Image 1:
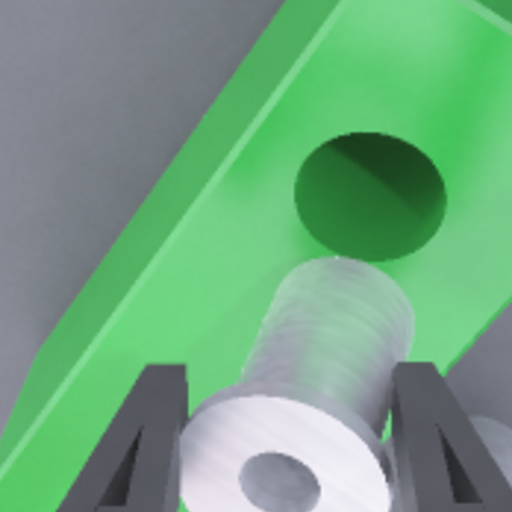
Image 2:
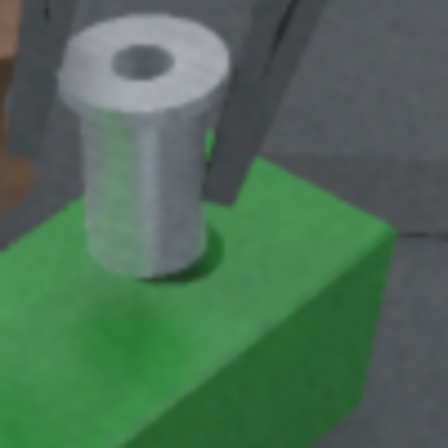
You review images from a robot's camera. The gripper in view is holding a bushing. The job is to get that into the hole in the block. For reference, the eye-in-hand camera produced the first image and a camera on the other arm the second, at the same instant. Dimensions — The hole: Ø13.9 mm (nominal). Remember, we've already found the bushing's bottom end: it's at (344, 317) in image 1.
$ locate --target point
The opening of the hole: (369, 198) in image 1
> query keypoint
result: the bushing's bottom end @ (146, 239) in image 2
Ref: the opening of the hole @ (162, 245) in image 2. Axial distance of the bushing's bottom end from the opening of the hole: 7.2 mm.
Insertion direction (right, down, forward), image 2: [0.03, 0.72, 0.70]
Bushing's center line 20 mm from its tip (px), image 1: (289, 459)
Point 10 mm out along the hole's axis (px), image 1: (359, 259)
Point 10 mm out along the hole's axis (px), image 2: (171, 175)
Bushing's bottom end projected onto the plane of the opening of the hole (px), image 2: (140, 290)

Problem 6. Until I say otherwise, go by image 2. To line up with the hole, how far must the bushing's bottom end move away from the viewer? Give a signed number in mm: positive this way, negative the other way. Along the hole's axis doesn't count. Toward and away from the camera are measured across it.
8

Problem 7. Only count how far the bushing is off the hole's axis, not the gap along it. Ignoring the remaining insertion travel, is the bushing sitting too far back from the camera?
No.
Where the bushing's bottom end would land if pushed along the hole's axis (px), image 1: (352, 272)
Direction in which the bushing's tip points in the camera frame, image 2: [0.14, 0.73, 0.67]

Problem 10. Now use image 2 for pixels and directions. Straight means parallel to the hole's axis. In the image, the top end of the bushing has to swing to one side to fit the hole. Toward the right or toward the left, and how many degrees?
Toward the right, 7°

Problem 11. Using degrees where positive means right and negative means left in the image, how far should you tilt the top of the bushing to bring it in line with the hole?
7°
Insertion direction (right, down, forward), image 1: [0.13, -0.52, 0.84]
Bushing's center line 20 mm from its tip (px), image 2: (142, 87)

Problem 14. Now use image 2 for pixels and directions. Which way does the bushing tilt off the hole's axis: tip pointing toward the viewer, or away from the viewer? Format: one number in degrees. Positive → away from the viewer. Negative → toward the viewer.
-1
